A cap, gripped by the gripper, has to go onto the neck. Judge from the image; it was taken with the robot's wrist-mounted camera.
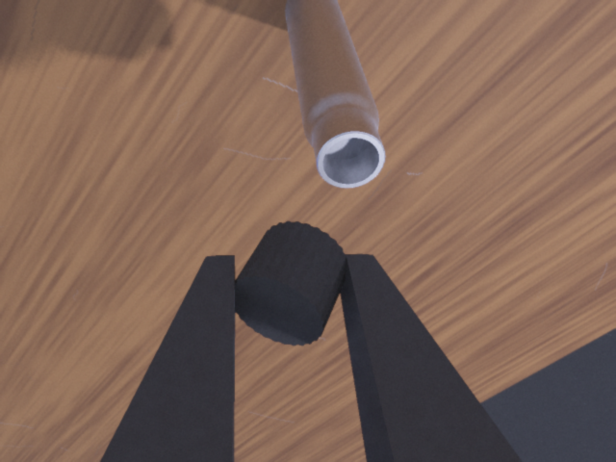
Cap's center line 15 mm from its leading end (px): (280, 302)
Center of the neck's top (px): (351, 161)
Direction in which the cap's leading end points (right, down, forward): [0.35, -0.64, 0.68]
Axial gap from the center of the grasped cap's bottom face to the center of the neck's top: 9.5 mm
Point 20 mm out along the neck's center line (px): (366, 220)
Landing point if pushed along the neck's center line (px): (301, 229)
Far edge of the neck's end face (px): (354, 188)
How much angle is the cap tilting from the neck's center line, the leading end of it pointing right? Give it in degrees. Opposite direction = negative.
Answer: 26
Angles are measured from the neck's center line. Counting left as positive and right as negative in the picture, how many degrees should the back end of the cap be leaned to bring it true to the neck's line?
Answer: -26°
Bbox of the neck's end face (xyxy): [316, 132, 385, 188]
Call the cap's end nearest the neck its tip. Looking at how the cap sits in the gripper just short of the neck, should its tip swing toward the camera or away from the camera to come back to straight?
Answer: Its tip should swing 5° toward the camera.
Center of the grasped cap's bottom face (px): (304, 256)
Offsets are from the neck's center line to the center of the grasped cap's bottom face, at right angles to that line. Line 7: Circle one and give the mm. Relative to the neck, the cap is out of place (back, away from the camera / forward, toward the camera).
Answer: Back, away from the camera, 18.4 mm
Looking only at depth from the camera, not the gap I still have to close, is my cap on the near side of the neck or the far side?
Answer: It's on the far side.
